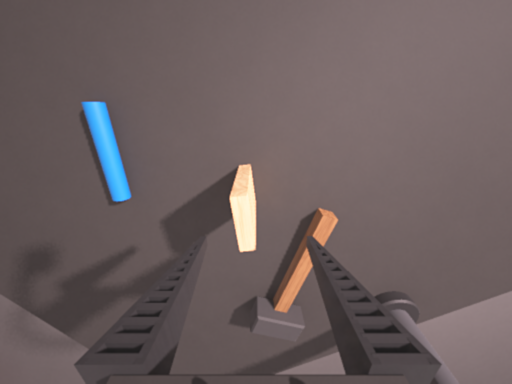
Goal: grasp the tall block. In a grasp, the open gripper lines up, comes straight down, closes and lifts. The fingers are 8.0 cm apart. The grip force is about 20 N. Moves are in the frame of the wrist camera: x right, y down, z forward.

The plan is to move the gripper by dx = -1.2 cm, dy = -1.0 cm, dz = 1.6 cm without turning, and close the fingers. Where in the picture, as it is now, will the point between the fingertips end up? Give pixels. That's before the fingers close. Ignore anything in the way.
[243, 224]

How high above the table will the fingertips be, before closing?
10.4 cm

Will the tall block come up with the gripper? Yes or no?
No

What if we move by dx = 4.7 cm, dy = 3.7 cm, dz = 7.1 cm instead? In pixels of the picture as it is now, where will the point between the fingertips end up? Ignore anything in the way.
[296, 257]

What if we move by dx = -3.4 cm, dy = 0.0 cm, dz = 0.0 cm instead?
[214, 240]

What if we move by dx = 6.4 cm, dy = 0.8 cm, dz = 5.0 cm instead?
[316, 236]

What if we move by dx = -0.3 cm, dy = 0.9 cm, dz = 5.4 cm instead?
[253, 236]
